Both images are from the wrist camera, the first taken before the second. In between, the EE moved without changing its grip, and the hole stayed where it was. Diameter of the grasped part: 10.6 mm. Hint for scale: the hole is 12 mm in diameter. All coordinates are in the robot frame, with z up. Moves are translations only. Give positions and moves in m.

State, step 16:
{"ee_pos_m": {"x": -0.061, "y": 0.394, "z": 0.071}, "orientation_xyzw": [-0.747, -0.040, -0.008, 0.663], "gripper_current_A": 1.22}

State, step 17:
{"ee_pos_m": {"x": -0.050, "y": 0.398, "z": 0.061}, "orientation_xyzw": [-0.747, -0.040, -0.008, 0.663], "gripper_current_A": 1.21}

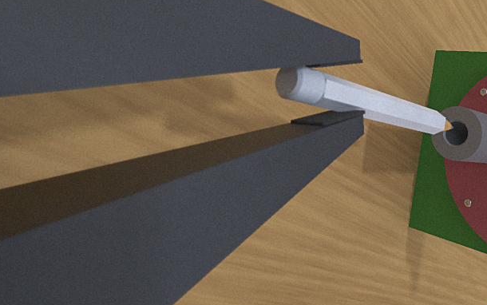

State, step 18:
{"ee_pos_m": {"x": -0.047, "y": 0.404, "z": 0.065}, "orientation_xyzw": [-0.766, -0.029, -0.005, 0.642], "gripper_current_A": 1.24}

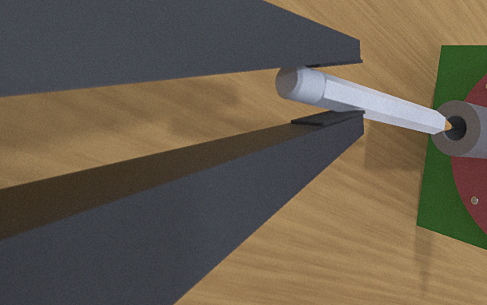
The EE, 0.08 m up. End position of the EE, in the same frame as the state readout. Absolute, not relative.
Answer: {"x": -0.047, "y": 0.404, "z": 0.145}
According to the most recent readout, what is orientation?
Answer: [-0.766, -0.029, -0.005, 0.642]
